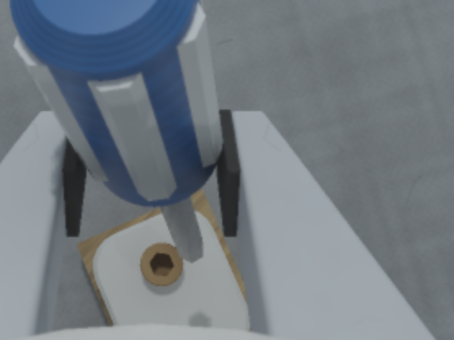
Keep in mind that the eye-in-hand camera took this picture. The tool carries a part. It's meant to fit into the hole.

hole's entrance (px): [161, 264]
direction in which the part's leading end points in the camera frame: [0.12, 0.37, 0.92]
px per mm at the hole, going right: 3.8
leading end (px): [191, 250]
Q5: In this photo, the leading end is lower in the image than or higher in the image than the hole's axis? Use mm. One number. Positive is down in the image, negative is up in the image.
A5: -4
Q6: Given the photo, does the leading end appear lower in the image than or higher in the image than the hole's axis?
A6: higher
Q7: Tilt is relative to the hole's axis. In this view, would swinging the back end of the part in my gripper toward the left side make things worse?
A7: Yes
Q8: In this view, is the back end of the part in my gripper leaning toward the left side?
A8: Yes
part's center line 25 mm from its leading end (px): [181, 221]
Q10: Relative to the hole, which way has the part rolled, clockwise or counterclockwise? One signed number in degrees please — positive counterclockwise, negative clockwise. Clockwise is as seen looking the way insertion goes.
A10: -23
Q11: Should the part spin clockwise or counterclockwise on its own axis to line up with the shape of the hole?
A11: counterclockwise
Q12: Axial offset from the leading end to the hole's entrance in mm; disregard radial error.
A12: Hard to tell from nearly end-on: about 17 to 42 mm. A side view would settle it.
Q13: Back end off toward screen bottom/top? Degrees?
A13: Toward screen top, 14°
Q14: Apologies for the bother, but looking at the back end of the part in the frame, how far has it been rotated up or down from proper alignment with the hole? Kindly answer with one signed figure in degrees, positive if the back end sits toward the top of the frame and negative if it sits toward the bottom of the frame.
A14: +14°
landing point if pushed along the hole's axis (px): [190, 250]
